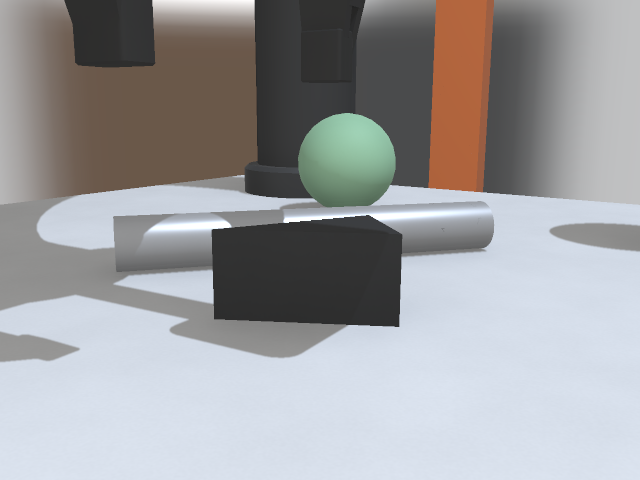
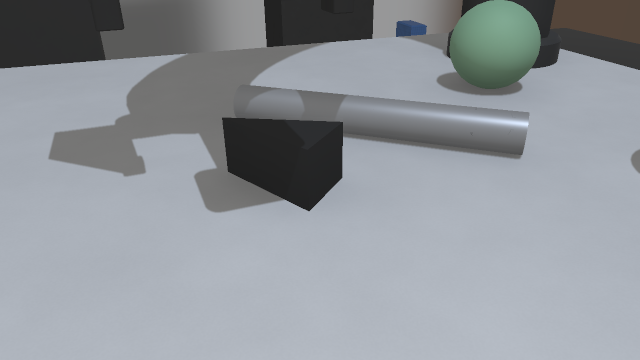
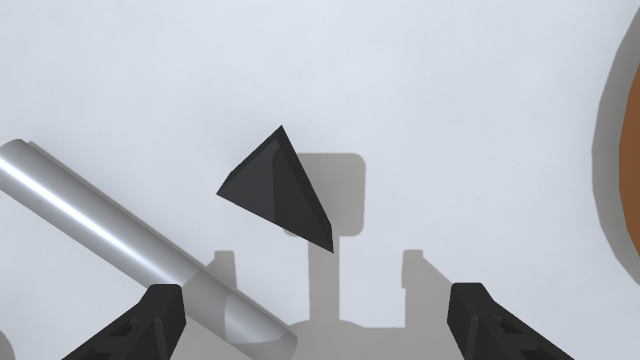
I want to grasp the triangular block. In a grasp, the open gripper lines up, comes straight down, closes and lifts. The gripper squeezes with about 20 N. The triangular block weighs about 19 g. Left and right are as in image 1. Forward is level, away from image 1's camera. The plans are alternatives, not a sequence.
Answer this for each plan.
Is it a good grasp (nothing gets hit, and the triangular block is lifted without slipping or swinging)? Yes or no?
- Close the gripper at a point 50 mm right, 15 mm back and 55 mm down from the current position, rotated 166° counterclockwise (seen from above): No
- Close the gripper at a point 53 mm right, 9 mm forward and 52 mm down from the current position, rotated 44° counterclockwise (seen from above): No
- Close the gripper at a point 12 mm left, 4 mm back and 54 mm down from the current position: No
